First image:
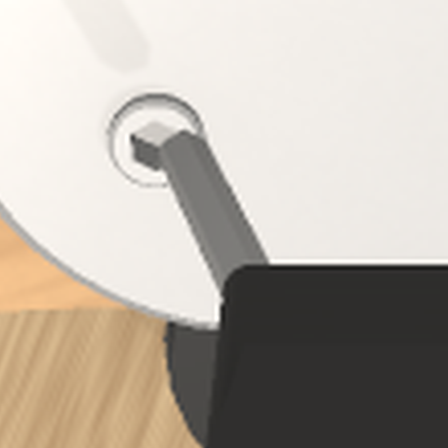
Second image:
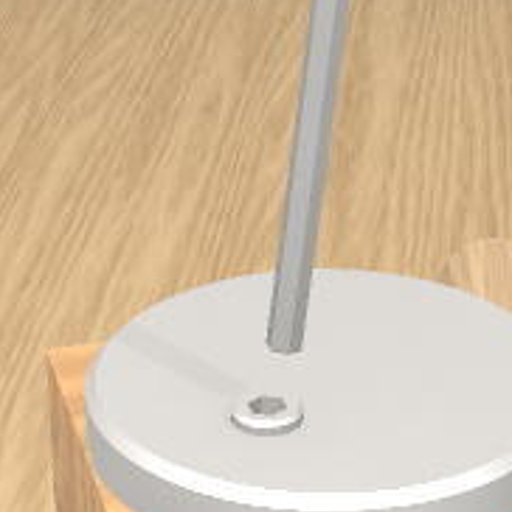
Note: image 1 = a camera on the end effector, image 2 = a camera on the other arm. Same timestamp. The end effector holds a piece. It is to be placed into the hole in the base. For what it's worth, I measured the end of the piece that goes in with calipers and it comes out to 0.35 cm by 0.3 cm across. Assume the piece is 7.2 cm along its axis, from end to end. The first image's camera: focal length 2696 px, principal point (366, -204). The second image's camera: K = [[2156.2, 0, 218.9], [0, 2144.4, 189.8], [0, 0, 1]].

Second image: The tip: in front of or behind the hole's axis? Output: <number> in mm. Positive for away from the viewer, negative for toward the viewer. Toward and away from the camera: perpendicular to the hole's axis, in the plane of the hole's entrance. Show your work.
The second image: tip at (283, 348), hole at (267, 405)
The first image: tip at (183, 152), hole at (156, 146)
Let g be the gap along the axis, d the offset away from the second image's camera, and s the offset to the right in the second image
s ≈ 1.6 mm
In the second image it looks 5.3 mm out along the axis: 0.87 g + 0.5 d = 5.3
In the first image it looks 0.3 mm out along the axis: 0.42 g - 0.9 d + 0.15 s = 0.3
Solving: g = 4.8 mm, d = 2.2 mm
Answer: 2.2
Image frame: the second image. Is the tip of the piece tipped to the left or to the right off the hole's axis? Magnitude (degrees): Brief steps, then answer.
Tip at (283, 348)
30 mm back along its center line: (325, 38)
If it were straight, that would be at (281, 50)
The difference has a component of 44.4 px to the right
At about 11.21 px/mm, that's 44.4 / 11.21 = 4.0 mm
Its back end leans asin(4.0 / 30) = 8° that way, so its tip points to the left
Answer: Left, 8 deg
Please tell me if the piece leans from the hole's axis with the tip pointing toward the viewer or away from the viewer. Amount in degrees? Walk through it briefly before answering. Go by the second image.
If it were straight, the piece would be seen about 62° from end-on
It's seen about 71° from end-on
Its back end leans 71 - 62 = 9° away from the viewer, so its tip points toward the viewer
Answer: Toward, 9 deg
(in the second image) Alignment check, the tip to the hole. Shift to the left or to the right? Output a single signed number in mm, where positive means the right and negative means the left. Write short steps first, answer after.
Tip at (283, 348), hole at (267, 405)
Gap along the axis ≈ 4.9 mm
Pushed straight in, it lands at (283, 394)
Its miss has a component of 16.6 px to the right
Scale that way ≈ 10.6 px/mm
Offset = 16.6 / 10.6 = 1.6 mm
Answer: -1.6
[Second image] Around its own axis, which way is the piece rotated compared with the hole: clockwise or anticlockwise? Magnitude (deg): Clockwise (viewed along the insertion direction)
Clockwise, 1 deg
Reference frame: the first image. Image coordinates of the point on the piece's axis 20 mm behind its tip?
(231, 250)
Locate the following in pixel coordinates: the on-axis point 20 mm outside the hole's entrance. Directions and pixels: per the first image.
(147, 278)
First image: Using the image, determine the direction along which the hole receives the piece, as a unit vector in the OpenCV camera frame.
[-0.05, -0.29, 0.95]
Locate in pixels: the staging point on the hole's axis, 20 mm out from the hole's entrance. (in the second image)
(265, 213)
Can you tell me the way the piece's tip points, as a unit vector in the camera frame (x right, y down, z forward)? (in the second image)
[-0.12, 0.96, 0.26]
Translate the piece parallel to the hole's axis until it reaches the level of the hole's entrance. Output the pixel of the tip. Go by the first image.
(184, 122)
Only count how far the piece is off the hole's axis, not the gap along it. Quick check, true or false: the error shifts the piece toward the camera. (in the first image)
True
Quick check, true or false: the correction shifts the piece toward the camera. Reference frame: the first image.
False
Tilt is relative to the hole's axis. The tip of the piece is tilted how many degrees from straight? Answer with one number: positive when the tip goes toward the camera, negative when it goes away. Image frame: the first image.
-8°
